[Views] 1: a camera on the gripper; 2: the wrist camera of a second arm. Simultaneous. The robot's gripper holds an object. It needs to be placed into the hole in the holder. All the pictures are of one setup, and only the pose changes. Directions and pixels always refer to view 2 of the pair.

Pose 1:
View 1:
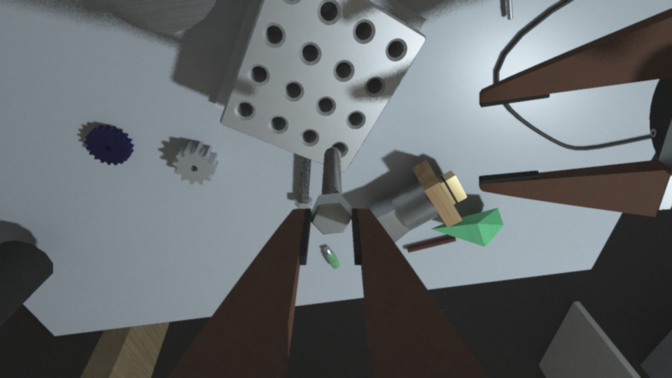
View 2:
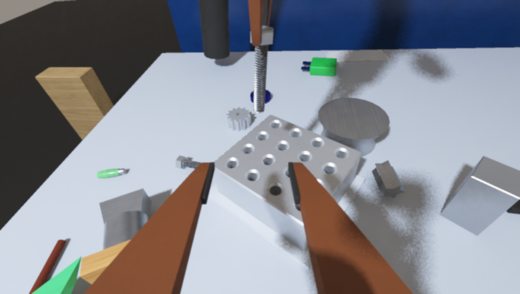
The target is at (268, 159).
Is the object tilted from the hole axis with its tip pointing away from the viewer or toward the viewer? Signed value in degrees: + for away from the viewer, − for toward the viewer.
-4
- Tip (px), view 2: (258, 110)
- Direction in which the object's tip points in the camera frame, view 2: [-0.03, 0.77, 0.64]

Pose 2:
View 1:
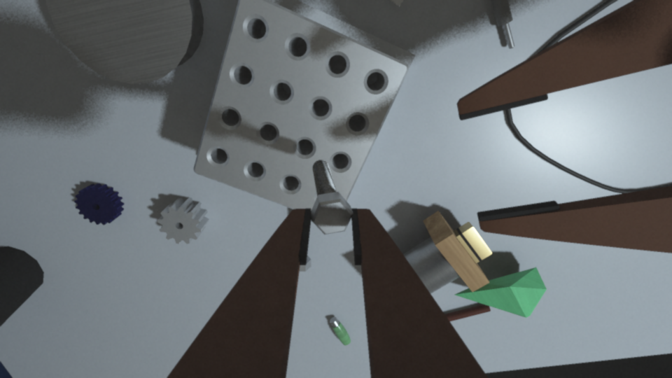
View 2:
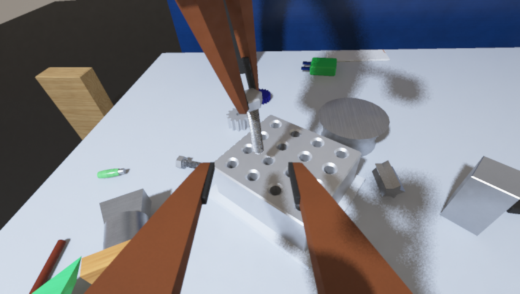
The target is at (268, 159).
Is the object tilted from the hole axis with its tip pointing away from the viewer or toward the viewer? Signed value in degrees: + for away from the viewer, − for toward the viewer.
+7
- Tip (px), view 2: (258, 150)
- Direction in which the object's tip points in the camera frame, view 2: [0.11, 0.63, 0.77]

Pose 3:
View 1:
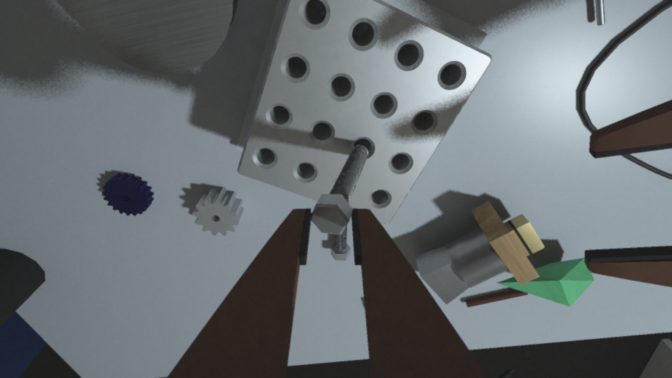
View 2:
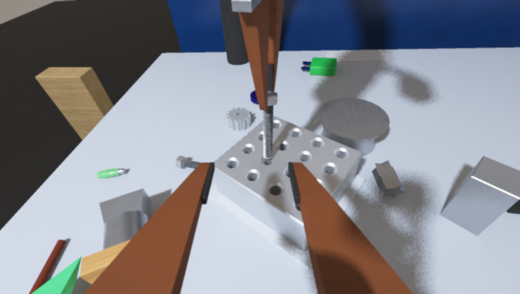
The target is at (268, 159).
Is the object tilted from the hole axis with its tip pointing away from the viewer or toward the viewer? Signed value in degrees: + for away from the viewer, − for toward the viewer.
-15
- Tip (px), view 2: (267, 156)
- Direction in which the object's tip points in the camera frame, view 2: [0.01, 0.87, 0.50]

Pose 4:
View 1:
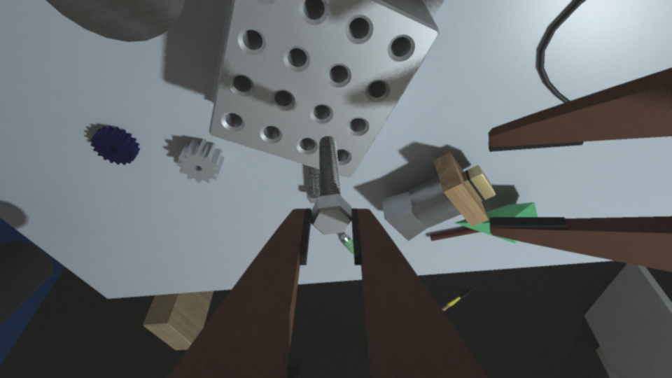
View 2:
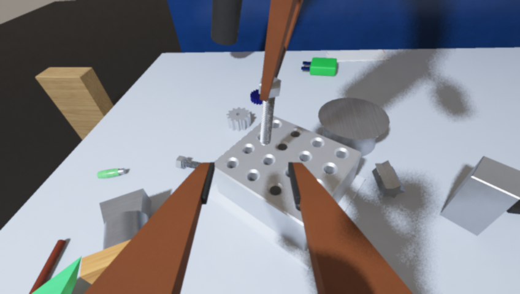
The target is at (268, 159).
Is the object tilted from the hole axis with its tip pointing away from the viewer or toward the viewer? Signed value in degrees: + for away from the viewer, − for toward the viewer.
+5
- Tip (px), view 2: (265, 141)
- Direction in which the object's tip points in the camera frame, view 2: [-0.03, 0.65, 0.76]

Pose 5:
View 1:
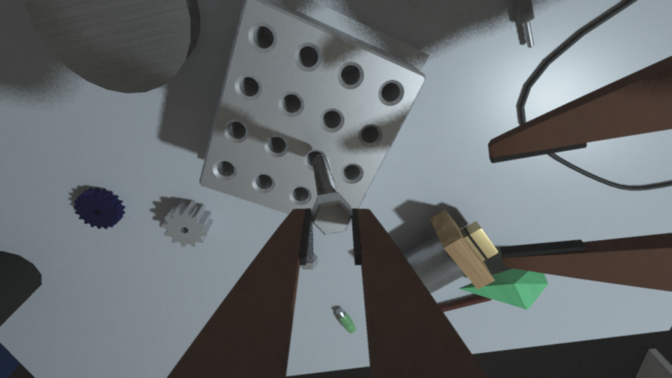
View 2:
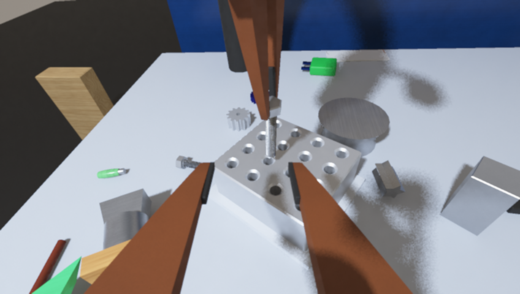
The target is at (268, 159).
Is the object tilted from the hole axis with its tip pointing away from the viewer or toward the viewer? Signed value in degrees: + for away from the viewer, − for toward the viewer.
+6
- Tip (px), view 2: (270, 154)
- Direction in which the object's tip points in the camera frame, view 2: [0.05, 0.64, 0.77]

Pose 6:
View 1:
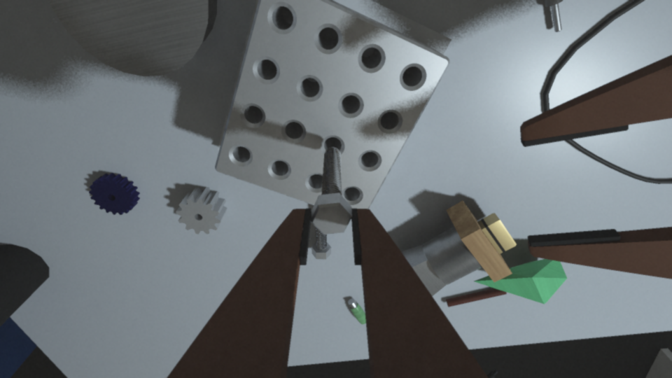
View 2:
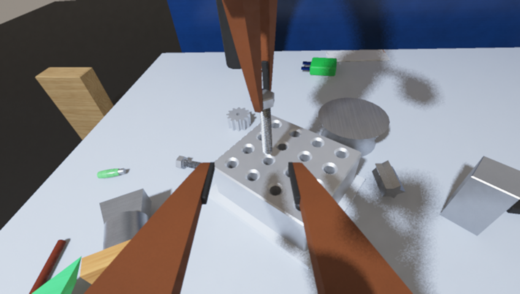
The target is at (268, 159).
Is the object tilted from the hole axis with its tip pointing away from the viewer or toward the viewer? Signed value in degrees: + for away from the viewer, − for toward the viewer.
0
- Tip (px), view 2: (267, 151)
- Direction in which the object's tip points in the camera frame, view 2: [0.08, 0.71, 0.70]
